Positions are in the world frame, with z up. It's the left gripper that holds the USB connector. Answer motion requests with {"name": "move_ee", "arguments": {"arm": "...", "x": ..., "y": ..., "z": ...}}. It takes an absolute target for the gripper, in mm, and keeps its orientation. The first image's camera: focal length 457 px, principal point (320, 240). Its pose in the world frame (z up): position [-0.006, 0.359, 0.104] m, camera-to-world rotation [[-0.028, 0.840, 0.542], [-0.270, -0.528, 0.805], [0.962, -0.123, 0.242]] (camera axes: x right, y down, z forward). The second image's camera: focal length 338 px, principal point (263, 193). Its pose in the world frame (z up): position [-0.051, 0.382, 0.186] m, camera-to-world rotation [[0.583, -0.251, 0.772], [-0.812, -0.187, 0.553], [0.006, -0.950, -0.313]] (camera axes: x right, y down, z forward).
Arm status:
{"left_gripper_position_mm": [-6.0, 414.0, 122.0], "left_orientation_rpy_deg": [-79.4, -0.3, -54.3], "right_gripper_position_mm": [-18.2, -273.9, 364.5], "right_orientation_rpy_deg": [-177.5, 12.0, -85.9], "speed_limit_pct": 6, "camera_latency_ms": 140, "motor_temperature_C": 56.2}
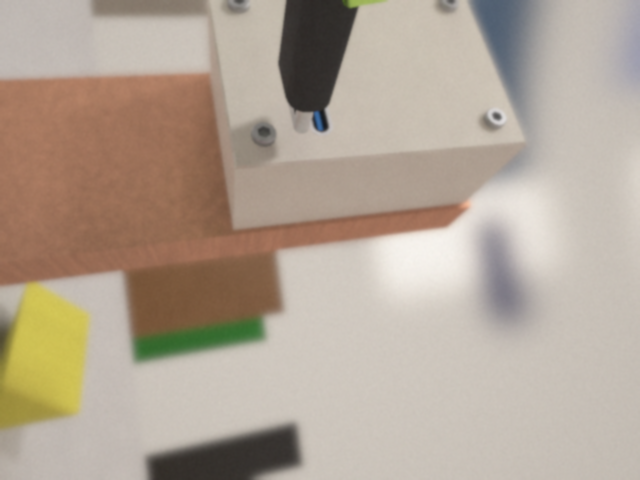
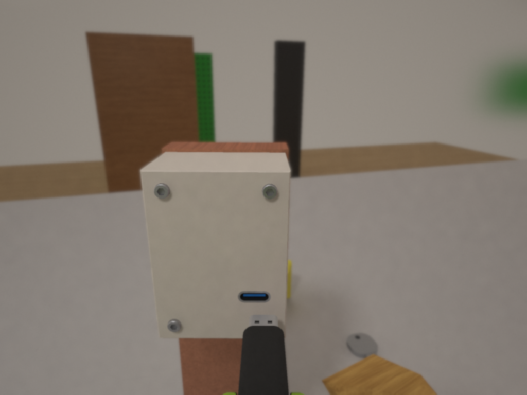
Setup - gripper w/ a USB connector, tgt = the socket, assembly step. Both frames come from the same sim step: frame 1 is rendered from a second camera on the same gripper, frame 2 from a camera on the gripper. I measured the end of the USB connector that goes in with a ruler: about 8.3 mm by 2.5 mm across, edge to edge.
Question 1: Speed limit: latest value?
6%
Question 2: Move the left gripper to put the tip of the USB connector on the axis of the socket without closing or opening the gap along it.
{"name": "move_ee", "arguments": {"arm": "left", "x": -7.6, "y": 416.2, "z": 126.6}}
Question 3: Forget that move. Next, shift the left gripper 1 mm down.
{"name": "move_ee", "arguments": {"arm": "left", "x": -6.0, "y": 414.0, "z": 121.0}}
